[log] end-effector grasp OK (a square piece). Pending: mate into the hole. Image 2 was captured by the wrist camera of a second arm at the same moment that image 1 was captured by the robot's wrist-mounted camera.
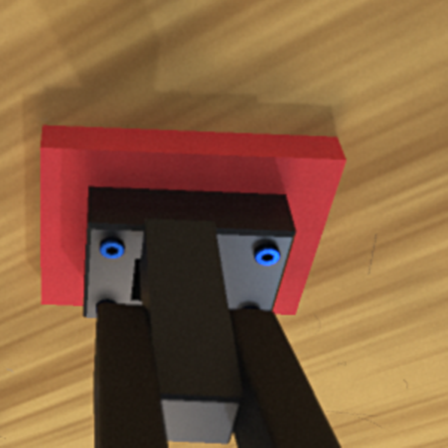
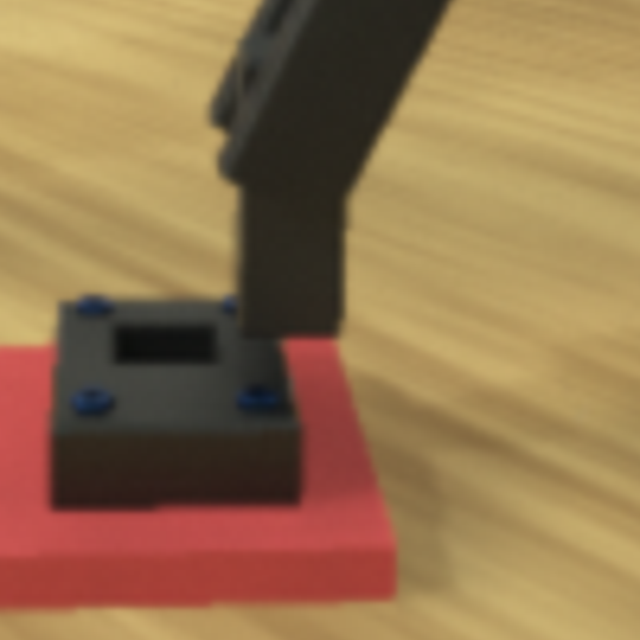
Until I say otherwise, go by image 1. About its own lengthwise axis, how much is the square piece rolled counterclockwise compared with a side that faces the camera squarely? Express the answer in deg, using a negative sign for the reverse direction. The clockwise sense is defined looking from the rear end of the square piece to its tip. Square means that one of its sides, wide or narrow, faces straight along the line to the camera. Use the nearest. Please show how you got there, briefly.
Across its tip, its midline runs from (145, 239) to (206, 242)
Square to the camera, that would run from (145, 243) to (206, 238)
So it's rolled about 10° clockwise
Answer: -10
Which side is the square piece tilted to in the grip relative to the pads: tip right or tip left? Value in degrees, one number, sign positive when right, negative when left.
0
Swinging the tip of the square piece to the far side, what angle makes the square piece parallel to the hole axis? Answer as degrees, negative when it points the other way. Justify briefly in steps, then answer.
Tip at (175, 240)
30 mm back along its center line: (189, 374)
If it were straight, that would be at (189, 374)
The difference has a component of 0.0 px to the near side
At about 3.32 px/mm, that's 0.0 / 3.32 = 0.0 mm
Its rear end leans asin(0.0 / 30) = 0° that way
Answer: 0
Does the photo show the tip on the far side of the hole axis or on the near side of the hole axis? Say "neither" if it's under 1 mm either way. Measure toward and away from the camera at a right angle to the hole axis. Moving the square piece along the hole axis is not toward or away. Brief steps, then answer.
Image 1: tip at (175, 240), hole at (165, 281)
Image 2: tip at (287, 322), hole at (165, 344)
Let g be the gap along the axis, d the offset away from image 1's camera, and s the offset to the right in image 1
s ≈ 2.9 mm
In image 1 it looks -7.9 mm out along the axis: 0.78 g + 0.62 d - 0.01 s = -7.9
In image 2 it looks 16.8 mm across the axis (right is positive): -0.98 d + 0.19 s = 16.8
Solving: g = 3.1 mm, d = -16.6 mm
Answer: Near side
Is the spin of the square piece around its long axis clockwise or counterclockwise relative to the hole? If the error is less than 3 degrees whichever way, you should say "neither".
neither
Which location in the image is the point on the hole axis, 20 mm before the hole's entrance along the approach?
(172, 362)
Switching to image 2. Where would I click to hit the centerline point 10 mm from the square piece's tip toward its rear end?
(288, 253)
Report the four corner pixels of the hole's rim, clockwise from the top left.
(111, 324), (215, 323), (221, 364), (111, 366)
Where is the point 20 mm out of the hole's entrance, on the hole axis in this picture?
(165, 206)
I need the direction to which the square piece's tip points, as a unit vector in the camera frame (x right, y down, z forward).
[-0.02, 0.94, 0.35]
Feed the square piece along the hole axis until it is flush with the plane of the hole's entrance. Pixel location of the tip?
(286, 343)
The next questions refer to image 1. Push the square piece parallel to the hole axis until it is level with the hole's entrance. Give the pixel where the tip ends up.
(174, 229)
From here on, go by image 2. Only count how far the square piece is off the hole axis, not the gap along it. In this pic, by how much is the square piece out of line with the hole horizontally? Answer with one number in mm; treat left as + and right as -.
-16.7 mm
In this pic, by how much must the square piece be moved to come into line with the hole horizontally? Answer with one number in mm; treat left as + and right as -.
+16.7 mm
